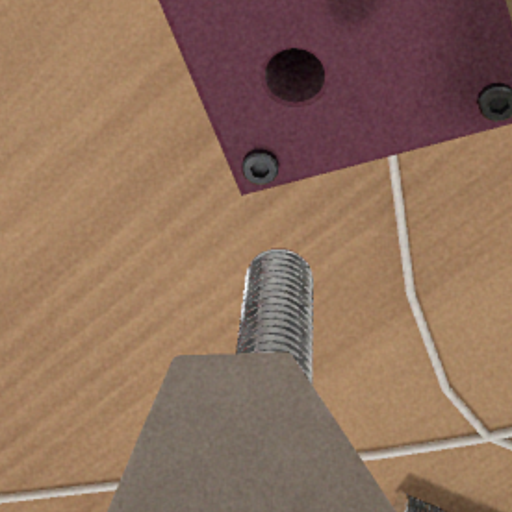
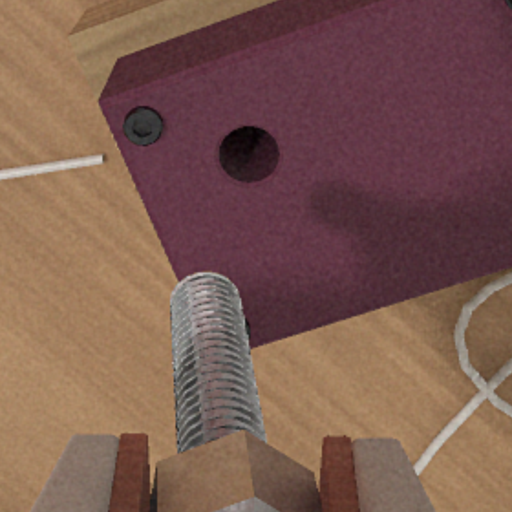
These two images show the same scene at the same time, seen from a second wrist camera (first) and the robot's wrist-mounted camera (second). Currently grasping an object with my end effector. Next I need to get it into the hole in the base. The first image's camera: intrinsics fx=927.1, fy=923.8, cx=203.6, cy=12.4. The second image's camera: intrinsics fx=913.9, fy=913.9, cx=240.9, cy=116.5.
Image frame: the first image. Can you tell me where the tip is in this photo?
[279, 276]

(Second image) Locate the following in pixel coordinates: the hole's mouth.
[249, 156]

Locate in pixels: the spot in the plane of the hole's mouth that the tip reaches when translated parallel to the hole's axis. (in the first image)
[290, 105]

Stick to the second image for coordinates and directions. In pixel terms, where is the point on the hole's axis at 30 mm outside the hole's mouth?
[250, 248]

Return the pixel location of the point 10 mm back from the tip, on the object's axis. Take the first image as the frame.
[276, 327]

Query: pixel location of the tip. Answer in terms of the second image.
[205, 301]

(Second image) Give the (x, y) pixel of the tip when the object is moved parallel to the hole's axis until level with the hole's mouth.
[216, 152]

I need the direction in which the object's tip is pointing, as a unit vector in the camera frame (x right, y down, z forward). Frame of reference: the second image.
[-0.10, -0.34, 0.93]

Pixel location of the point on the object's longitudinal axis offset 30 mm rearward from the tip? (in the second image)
[228, 501]

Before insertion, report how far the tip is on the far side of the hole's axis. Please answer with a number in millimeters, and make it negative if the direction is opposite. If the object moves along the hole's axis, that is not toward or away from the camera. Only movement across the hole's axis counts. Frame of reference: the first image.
5

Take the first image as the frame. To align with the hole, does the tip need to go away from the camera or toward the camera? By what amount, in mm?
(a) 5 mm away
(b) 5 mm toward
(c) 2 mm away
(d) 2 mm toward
b

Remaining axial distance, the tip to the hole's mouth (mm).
43 mm

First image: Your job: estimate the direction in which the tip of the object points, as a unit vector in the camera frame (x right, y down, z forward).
[0.12, -0.27, 0.96]

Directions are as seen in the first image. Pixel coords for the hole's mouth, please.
[294, 77]

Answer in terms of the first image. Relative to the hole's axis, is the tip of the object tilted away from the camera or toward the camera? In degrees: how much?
Away, 6°
